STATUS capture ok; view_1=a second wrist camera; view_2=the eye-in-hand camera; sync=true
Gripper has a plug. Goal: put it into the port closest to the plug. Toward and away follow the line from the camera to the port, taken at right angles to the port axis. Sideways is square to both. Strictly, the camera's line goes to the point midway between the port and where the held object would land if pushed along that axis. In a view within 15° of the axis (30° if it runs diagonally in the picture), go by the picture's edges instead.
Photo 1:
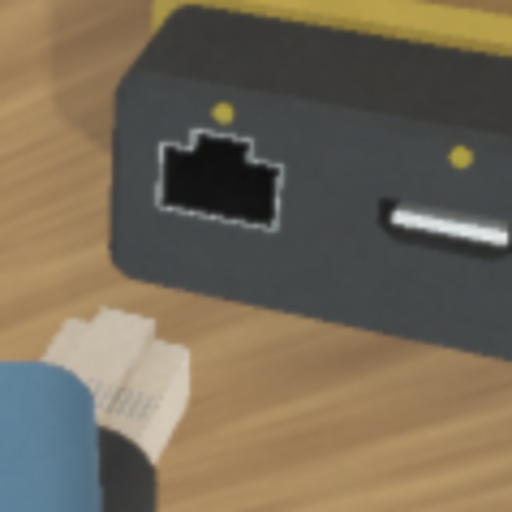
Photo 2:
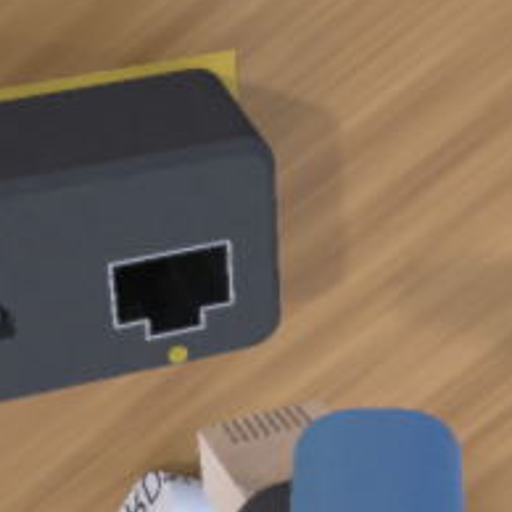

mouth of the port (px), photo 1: (218, 186)
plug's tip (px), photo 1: (129, 358)
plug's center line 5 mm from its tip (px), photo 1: (109, 393)
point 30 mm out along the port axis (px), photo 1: (124, 346)
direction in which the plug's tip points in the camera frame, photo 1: [0.40, -0.61, 0.68]
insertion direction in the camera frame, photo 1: [0.37, -0.55, 0.75]
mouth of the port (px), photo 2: (172, 284)
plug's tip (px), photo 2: (260, 443)
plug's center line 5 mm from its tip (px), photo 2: (280, 470)
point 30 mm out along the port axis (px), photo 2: (265, 450)
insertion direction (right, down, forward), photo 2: [-0.37, -0.55, 0.75]
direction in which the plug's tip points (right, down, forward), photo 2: [-0.40, -0.47, 0.79]
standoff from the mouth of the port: 30.2 mm
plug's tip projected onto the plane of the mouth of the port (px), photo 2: (166, 276)
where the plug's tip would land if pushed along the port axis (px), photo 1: (222, 196)
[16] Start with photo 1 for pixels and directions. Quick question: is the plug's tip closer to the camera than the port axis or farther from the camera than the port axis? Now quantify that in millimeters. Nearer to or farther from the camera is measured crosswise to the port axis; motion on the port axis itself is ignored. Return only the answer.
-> 0.8 mm farther
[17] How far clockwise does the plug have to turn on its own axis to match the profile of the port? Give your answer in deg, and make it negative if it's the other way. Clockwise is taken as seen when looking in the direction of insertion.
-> 0.0
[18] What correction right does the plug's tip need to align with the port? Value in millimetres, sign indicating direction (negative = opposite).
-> -0.9
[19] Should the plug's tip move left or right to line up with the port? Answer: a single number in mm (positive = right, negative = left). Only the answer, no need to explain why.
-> -0.9
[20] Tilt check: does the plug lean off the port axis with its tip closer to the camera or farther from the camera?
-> closer
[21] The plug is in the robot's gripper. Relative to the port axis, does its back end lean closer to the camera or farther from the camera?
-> farther
